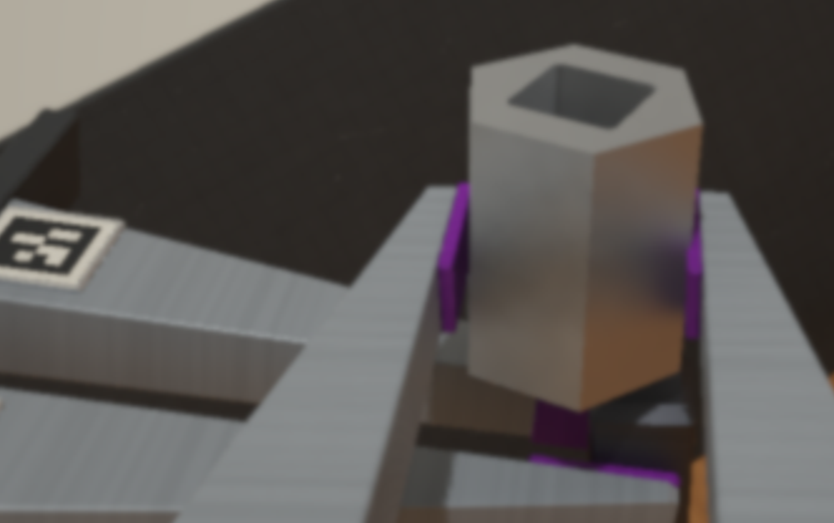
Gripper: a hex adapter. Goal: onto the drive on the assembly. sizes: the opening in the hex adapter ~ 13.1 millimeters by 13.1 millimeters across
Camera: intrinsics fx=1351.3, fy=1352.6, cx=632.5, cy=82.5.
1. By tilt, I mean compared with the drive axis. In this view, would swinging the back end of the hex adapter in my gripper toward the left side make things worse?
No

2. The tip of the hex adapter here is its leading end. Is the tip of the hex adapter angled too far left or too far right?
Too far left

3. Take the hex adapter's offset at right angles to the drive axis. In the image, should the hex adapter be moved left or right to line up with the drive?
Right

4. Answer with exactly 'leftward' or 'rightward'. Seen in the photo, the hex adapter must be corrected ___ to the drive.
rightward

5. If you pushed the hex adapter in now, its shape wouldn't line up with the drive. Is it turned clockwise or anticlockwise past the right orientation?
It's turned clockwise past it.

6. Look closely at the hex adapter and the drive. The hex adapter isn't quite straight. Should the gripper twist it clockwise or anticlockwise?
anticlockwise

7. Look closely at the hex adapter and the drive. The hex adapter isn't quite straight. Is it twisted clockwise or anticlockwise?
clockwise
